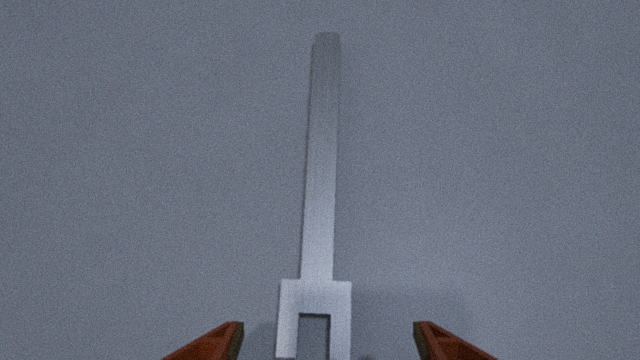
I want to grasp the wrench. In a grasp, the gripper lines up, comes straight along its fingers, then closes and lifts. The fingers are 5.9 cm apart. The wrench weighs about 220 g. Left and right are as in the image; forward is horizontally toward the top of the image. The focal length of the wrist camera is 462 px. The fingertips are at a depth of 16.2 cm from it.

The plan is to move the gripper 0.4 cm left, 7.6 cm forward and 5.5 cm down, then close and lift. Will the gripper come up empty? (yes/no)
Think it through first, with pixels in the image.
Open fingertips: (263, 183) and (376, 183)
Their height above the table: 0.7 cm
Way in: clear.
The fingers overlap it by 0.4 cm from their tips.
Width at the pads: 1.4 cm
Once gripped, the pads press on it head-on.
Weight: about 220 g
Center of mass: (320, 190)
The pads can hold that.
Answer: no

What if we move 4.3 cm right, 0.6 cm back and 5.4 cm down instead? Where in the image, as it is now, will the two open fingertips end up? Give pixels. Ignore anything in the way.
(359, 351) and (490, 351)
